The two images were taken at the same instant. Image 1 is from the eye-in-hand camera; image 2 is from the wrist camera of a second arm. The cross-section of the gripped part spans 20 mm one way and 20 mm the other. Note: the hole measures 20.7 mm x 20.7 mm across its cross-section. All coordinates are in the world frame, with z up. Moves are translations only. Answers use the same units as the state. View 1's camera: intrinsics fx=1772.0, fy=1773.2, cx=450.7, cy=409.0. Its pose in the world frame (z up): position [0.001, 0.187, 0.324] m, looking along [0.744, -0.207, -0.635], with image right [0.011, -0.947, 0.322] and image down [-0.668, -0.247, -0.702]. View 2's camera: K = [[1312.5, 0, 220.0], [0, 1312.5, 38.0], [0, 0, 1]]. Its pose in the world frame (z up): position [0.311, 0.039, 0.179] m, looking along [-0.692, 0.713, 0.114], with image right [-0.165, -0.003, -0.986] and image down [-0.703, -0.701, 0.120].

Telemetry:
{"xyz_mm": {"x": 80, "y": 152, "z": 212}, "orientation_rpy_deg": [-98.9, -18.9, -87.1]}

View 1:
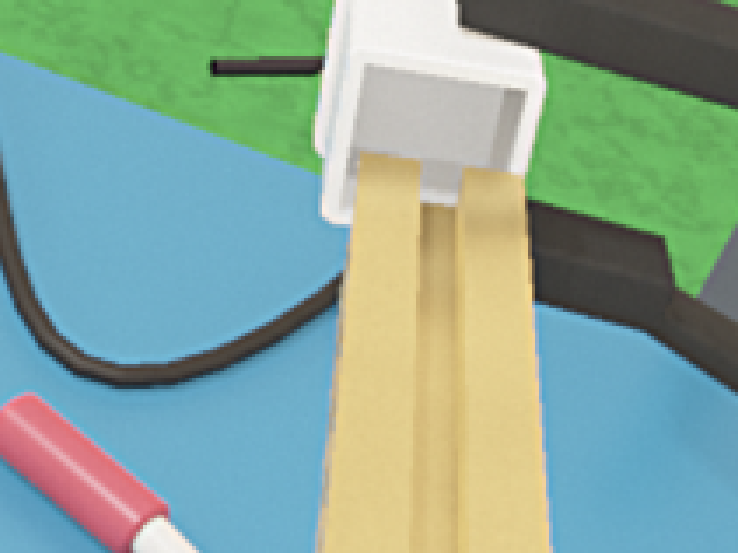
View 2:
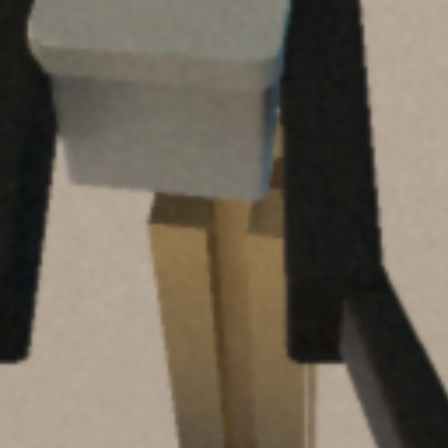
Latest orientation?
[-98.9, -18.9, -87.1]

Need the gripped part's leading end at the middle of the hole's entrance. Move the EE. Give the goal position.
{"x": 89, "y": 154, "z": 218}
